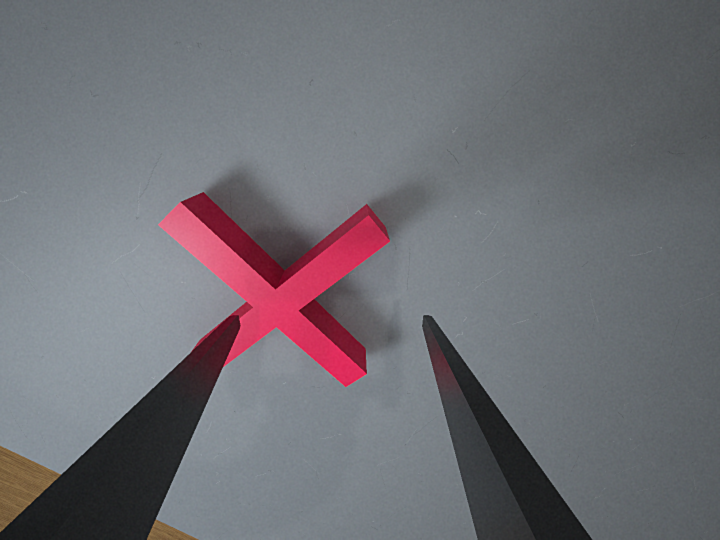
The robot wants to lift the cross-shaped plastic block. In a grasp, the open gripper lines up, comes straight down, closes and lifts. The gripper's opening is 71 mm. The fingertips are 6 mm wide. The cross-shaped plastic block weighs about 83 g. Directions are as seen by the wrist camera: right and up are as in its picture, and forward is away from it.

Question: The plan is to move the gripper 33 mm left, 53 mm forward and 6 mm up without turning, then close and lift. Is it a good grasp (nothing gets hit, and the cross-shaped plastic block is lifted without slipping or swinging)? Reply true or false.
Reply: true

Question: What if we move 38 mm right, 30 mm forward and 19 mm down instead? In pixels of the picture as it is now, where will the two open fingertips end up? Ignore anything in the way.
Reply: (342, 349) and (487, 349)

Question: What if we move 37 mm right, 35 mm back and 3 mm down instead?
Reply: (324, 354) and (584, 354)

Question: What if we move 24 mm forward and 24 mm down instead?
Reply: (260, 364) and (411, 363)

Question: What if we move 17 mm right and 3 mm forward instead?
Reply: (286, 319) and (463, 319)

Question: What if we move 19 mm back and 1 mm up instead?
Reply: (216, 327) and (434, 327)

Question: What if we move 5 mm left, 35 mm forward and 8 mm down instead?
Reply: (257, 325) and (398, 325)

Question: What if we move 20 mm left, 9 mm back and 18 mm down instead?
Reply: (174, 375) and (372, 375)

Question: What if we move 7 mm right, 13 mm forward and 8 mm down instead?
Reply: (268, 333) and (433, 332)
